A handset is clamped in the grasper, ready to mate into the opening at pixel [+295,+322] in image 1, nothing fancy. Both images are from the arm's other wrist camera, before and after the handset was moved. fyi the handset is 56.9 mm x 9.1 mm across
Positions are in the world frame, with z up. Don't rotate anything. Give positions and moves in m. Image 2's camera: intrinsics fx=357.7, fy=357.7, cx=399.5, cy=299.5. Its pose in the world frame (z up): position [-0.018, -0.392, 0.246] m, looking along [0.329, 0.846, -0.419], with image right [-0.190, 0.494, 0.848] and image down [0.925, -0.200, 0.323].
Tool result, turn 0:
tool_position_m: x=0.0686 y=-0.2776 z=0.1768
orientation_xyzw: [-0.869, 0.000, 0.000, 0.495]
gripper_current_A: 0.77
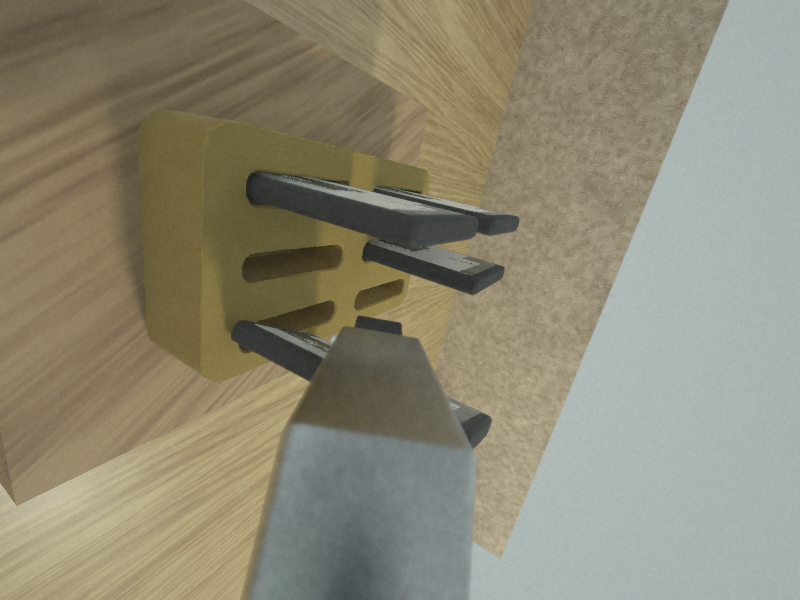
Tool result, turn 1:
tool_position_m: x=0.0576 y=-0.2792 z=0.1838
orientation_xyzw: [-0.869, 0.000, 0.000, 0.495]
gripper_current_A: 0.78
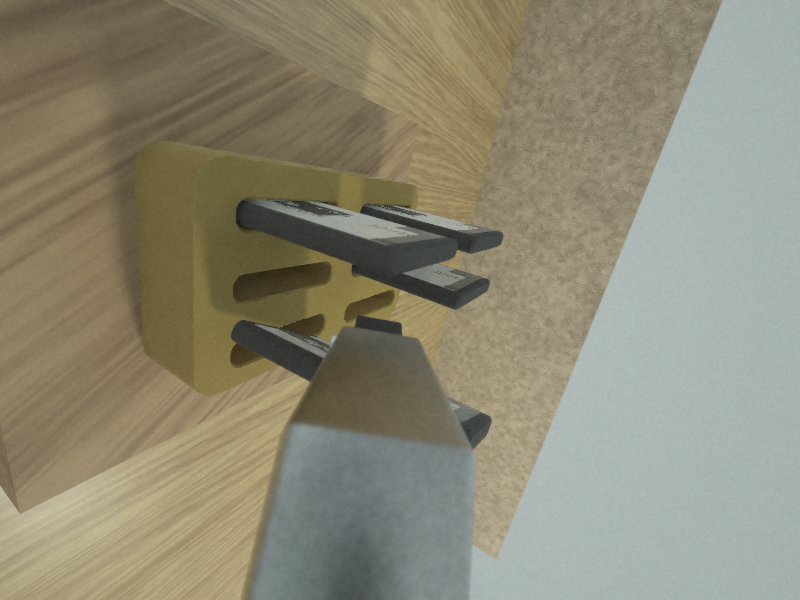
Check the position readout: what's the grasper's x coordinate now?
0.0576
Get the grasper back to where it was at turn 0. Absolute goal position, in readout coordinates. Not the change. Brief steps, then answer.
Now at x=0.0576 y=-0.2792 z=0.1838
Move by x=0.0110 y=0.0016 z=-0.0070
x: 0.0576 + 0.0110 = 0.0686
y: -0.2792 + 0.0016 = -0.2776
z: 0.1838 - 0.0070 = 0.1768
Answer: x=0.0686 y=-0.2776 z=0.1768
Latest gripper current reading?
0.78 A
